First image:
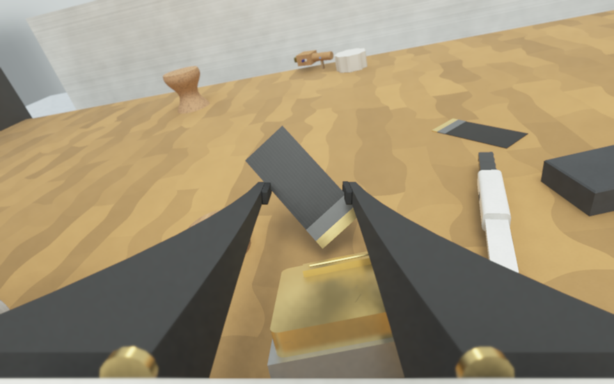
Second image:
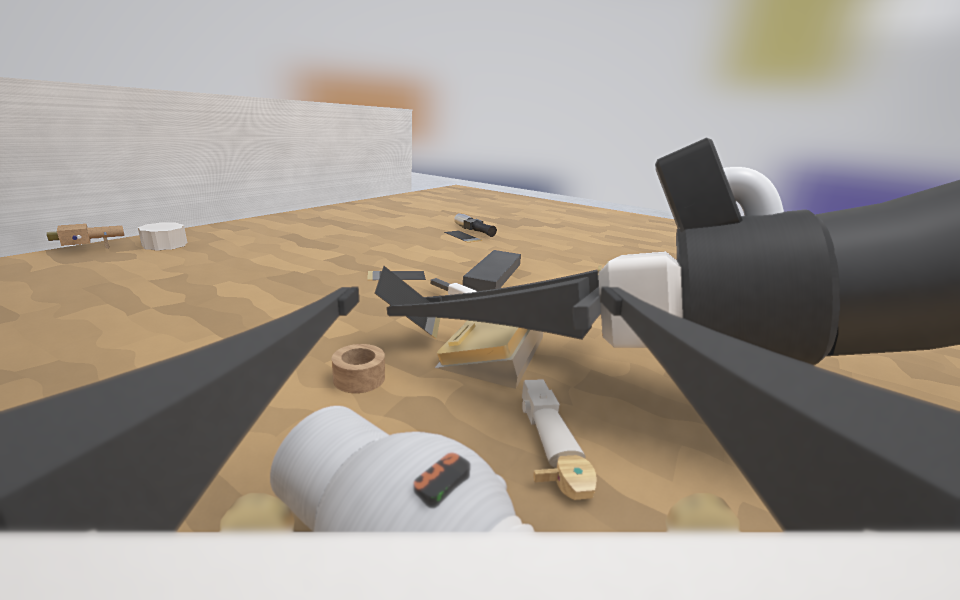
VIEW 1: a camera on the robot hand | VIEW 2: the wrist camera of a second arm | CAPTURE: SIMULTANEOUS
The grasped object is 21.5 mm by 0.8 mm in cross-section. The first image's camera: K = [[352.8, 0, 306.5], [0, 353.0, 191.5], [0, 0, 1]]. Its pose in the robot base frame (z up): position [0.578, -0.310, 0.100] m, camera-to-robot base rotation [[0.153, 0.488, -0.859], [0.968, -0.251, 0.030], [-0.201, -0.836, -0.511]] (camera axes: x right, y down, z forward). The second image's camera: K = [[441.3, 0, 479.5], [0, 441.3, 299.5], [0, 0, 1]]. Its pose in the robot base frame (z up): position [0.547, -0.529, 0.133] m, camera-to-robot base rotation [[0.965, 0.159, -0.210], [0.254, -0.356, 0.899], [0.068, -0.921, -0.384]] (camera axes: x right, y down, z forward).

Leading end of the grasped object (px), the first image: (342, 230)
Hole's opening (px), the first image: (339, 260)
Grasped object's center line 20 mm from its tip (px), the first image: (309, 193)
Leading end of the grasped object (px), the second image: (438, 324)
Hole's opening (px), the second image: (461, 332)
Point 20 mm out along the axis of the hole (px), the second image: (452, 301)
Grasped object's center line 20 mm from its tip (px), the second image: (415, 307)
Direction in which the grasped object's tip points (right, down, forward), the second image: [0.63, 0.55, 0.54]
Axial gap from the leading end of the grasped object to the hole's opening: 6 mm
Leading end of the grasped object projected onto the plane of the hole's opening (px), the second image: (441, 333)
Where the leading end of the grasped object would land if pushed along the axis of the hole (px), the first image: (345, 244)
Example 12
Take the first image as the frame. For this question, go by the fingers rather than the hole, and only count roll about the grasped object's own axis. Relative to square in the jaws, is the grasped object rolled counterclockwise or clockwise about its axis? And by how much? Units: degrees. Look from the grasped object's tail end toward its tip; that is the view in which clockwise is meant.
10.5° clockwise
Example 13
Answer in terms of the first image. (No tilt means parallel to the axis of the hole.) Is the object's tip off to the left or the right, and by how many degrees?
The right, 30.5°
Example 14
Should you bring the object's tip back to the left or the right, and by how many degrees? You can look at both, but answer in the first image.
The left, 30.5°
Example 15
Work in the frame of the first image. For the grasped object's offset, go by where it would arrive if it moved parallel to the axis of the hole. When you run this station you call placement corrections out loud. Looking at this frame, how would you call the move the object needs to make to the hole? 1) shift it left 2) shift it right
1
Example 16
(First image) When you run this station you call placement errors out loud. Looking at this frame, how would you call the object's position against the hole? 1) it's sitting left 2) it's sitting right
2
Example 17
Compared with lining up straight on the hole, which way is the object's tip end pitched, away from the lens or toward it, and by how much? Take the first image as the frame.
Toward the lens, 17.1°
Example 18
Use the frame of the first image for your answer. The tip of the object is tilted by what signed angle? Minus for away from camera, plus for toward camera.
+17.1°
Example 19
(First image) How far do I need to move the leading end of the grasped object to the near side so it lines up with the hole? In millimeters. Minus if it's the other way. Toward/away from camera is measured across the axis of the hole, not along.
16
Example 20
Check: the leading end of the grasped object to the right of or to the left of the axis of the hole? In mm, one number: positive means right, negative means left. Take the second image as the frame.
-12
